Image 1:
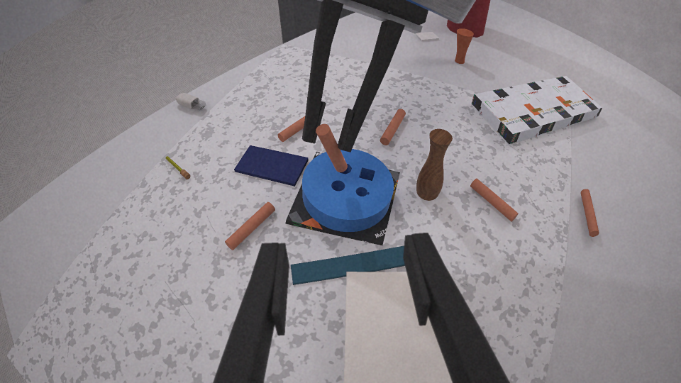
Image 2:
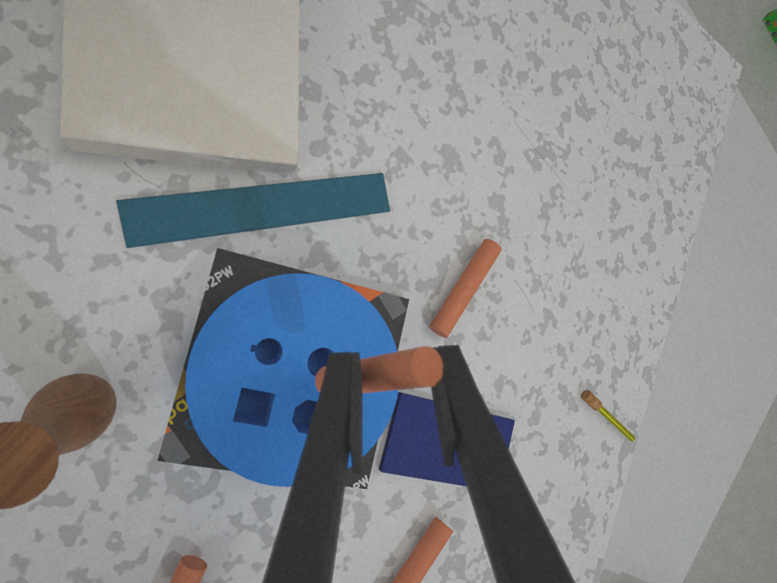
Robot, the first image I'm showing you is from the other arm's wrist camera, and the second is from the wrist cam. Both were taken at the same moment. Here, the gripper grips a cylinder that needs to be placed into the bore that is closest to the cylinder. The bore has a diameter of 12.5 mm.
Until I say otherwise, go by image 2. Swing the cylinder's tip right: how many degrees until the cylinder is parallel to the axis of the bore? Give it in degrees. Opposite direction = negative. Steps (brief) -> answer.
Tip at (328, 381)
50 mm back along its center line: (413, 368)
If it were straight, that would be at (363, 406)
The difference has a component of 54.7 px right
At about 3.54 px/mm, that's 54.7 / 3.54 = 15.5 mm
Its tail end leans asin(15.5 / 50) = 18° that way, so its tip points left
Final answer: 18

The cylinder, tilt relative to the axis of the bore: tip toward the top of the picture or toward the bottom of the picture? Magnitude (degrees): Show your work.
Tip at (328, 381)
50 mm back along its center line: (413, 368)
If it were straight, that would be at (363, 406)
The difference has a component of 33.9 px toward the top of the picture
At about 3.75 px/mm, that's 33.9 / 3.75 = 9.0 mm
Its tail end leans asin(9.0 / 50) = 10° that way, so its tip points toward the bottom of the picture
Final answer: Down, 10 degrees

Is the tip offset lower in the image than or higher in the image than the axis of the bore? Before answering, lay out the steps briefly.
Tip at (328, 381), bore at (322, 363)
Gap along the axis ≈ 20.8 mm
Pushed straight in, it lands at (319, 374)
Its miss has a component of 11.1 px toward the bottom of the picture
Scale that way ≈ 2.47 px/mm
Offset = 11.1 / 2.47 = 4.5 mm
Final answer: Lower
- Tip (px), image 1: (341, 166)
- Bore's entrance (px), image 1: (338, 185)
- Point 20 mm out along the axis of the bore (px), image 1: (339, 171)
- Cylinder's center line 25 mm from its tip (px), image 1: (333, 151)
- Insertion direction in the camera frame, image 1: [-0.07, 0.61, 0.79]
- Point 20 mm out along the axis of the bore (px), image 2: (331, 368)
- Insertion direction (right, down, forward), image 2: [-0.30, 0.05, 0.95]
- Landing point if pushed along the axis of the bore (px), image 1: (339, 182)

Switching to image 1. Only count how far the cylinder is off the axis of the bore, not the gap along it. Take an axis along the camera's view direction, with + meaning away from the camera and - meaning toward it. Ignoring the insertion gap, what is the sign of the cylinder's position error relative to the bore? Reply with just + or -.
+

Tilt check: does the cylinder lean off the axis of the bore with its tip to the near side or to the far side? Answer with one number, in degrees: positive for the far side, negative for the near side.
12

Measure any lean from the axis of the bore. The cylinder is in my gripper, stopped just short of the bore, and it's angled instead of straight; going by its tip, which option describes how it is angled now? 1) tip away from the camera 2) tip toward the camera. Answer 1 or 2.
1
